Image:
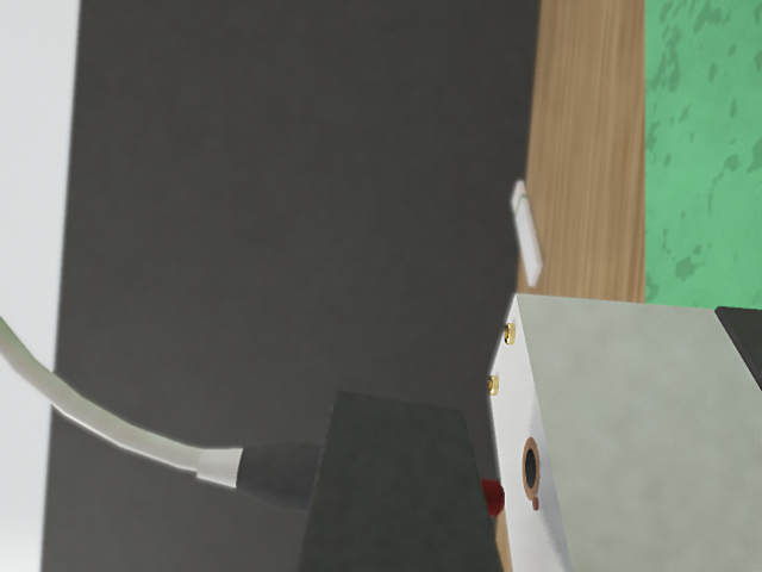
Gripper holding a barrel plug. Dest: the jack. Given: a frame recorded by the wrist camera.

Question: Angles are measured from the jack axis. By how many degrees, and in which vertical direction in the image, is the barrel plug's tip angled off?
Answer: 2.2° down

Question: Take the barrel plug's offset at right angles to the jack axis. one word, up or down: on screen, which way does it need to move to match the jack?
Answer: up

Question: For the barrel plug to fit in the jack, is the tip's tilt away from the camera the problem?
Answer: Yes

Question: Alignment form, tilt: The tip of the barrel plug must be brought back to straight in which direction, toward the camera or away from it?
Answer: The tip must be brought back 4.2° toward the camera.

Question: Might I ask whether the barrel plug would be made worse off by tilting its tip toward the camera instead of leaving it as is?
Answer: No
